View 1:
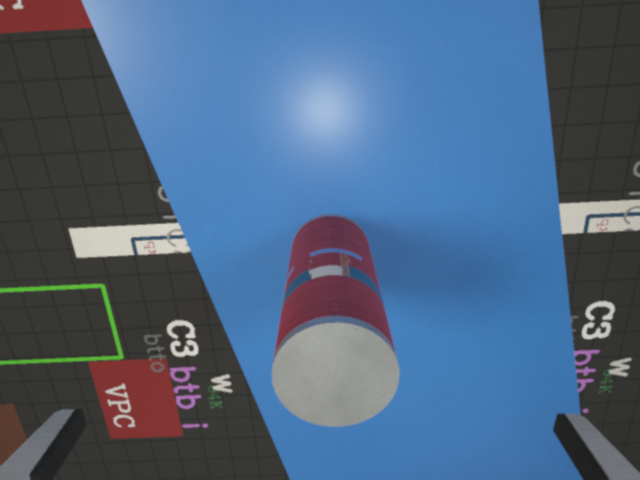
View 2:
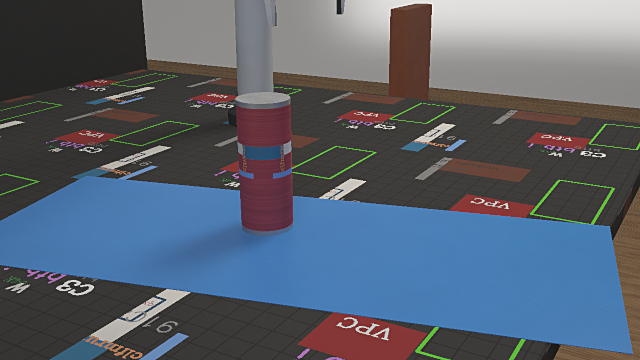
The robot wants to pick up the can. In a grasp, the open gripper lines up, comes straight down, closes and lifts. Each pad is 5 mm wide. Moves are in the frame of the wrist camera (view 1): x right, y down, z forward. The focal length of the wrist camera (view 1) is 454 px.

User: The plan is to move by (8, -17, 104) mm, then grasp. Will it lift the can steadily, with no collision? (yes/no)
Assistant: no
